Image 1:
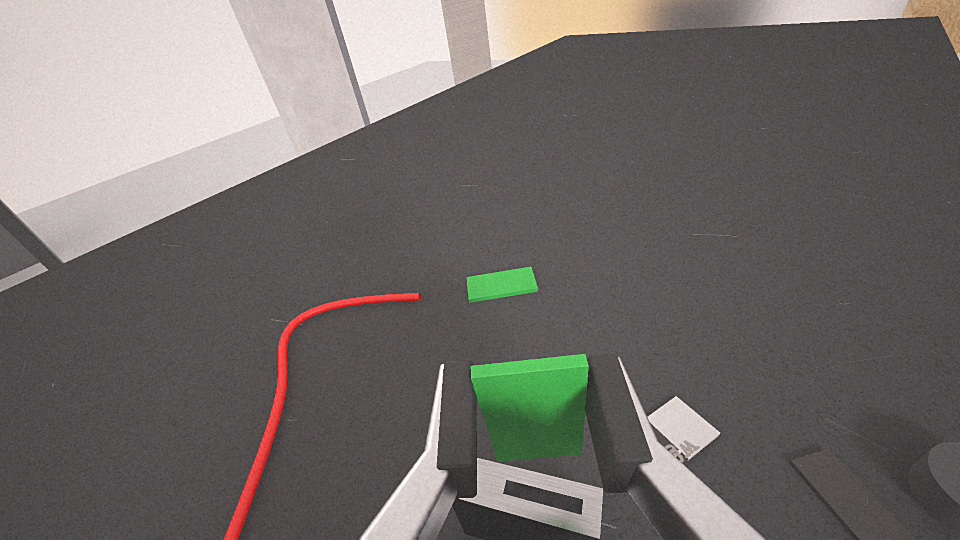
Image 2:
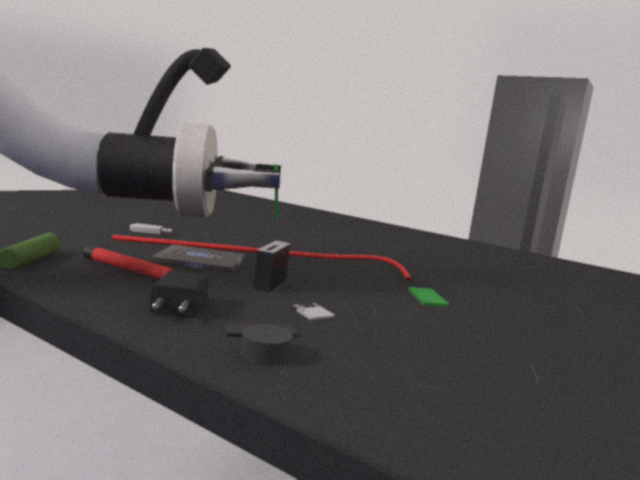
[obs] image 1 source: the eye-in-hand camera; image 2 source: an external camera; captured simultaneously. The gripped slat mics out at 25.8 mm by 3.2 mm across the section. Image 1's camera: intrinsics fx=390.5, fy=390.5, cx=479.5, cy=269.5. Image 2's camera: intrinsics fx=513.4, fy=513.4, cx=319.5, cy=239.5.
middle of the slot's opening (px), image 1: (542, 496)
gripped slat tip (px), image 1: (538, 453)
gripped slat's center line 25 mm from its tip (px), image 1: (534, 416)
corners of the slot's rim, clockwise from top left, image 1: (506, 479), (583, 499), (581, 514), (502, 493)
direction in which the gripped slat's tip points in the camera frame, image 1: [0.15, 0.71, 0.69]
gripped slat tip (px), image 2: (276, 217)
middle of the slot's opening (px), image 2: (272, 247)
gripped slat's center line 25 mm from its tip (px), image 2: (276, 191)
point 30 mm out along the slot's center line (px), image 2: (275, 216)
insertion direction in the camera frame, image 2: [-0.12, 0.98, 0.19]
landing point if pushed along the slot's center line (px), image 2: (273, 247)
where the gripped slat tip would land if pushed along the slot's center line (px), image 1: (542, 493)

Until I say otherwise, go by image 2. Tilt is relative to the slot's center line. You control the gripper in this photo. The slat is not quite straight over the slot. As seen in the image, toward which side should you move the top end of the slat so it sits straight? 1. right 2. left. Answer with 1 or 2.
1

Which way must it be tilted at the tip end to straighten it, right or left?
left

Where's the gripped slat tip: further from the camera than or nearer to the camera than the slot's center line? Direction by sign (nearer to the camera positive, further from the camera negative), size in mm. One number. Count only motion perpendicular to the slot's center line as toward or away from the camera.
0

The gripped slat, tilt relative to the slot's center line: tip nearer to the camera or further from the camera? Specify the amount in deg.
1 degree nearer

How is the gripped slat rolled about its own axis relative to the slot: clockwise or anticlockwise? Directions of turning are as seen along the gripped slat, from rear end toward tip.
anticlockwise

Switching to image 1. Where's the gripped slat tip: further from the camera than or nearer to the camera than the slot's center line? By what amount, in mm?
1 mm further
